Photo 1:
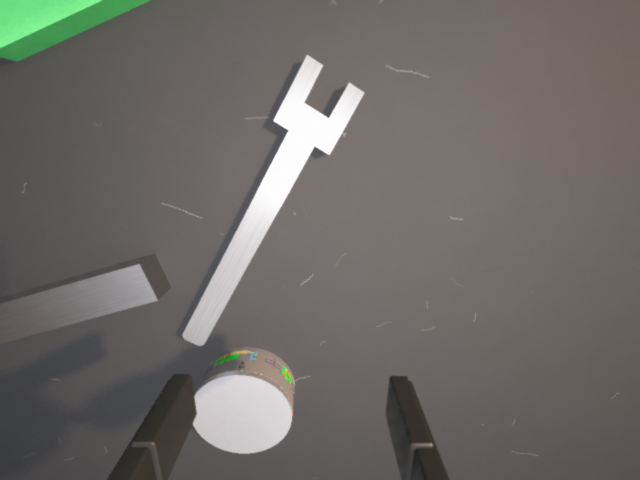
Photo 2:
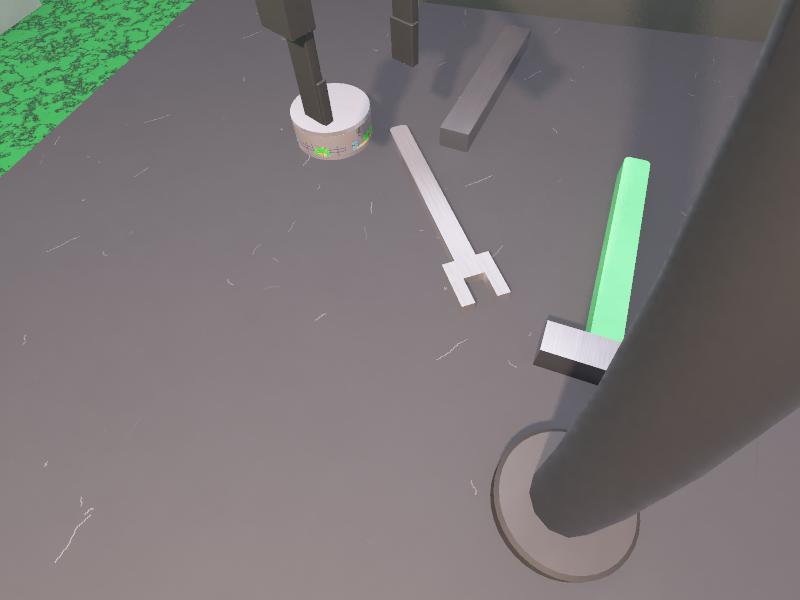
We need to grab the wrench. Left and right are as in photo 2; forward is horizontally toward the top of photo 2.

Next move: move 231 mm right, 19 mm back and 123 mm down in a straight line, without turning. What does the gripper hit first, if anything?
The hammer
